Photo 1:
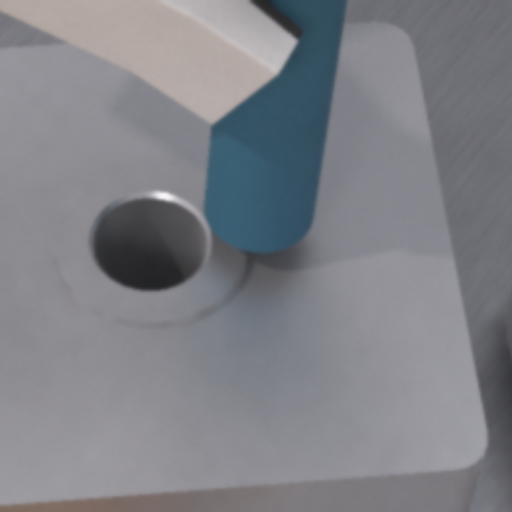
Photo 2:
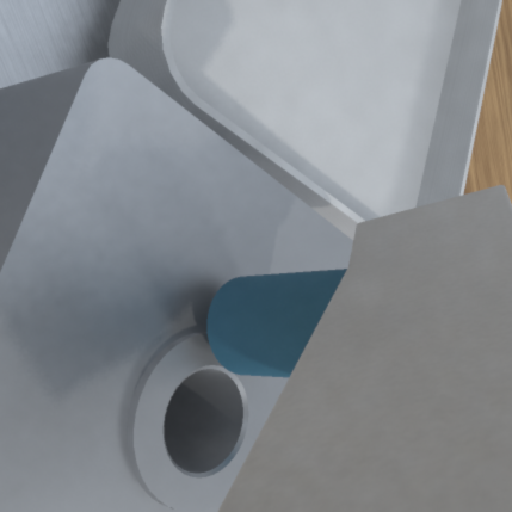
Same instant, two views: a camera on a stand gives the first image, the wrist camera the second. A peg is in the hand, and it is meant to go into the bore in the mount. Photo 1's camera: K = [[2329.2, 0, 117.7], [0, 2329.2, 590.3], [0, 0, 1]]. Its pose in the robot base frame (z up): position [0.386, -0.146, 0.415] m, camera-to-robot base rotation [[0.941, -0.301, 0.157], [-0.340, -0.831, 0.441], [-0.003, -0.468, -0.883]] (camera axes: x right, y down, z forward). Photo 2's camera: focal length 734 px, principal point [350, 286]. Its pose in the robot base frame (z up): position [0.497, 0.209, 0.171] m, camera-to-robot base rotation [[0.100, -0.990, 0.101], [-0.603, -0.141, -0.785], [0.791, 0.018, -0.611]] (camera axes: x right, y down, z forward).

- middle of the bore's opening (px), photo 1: [150, 241]
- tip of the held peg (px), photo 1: [259, 209]
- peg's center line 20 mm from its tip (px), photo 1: [268, 136]
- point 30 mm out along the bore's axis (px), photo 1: [151, 140]
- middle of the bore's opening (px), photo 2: [208, 421]
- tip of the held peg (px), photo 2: [246, 325]
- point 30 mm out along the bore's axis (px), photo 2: [317, 442]
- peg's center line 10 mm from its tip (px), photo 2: [279, 325]
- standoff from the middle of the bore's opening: 4.5 mm
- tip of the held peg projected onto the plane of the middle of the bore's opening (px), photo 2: [231, 324]
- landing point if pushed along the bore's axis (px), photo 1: [257, 224]

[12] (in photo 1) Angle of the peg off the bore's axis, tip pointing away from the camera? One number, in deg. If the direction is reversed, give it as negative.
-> -3.7

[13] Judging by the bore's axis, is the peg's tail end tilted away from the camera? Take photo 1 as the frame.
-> yes

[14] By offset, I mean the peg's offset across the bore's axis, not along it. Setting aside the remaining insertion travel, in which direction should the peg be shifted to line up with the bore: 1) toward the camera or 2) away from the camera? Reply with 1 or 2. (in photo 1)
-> 1
